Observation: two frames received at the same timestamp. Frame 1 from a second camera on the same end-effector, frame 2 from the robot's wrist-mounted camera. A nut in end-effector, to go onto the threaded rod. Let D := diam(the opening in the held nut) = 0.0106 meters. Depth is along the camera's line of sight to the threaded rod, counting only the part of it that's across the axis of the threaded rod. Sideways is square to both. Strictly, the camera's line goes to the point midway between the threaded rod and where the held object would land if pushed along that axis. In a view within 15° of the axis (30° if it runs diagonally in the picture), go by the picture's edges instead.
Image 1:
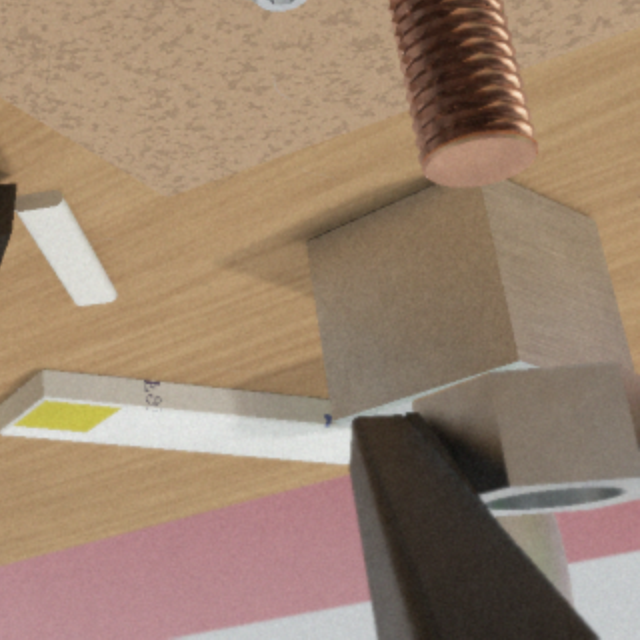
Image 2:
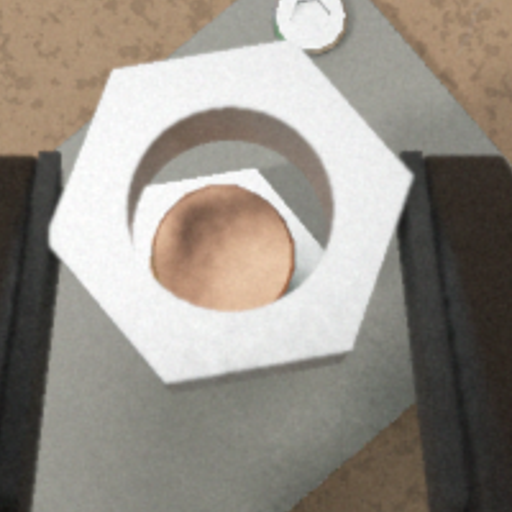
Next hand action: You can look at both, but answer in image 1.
Tilt the nut's tail end 5 deg toward the camera, pivoting on its leading end. Then push it straight on.
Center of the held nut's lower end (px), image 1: [530, 389]
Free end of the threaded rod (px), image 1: [480, 163]
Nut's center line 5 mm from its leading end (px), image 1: [543, 453]
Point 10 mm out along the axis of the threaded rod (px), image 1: [503, 270]
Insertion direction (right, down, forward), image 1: [-0.03, -0.88, 0.47]
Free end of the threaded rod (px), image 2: [222, 255]
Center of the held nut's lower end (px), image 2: [230, 234]
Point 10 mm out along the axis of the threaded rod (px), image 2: [226, 246]
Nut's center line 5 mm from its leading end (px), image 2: [230, 219]
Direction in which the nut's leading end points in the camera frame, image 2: [0.00, 0.20, 0.98]
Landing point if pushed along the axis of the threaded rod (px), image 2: [222, 255]
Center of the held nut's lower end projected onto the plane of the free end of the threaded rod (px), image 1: [480, 163]
